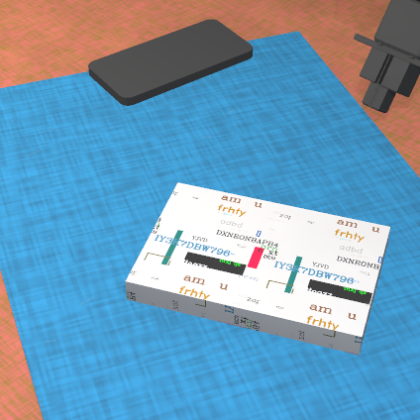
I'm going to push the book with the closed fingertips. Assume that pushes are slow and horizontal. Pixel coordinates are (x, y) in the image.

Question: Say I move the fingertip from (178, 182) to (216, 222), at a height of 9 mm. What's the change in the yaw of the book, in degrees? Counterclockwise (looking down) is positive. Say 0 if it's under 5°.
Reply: 15
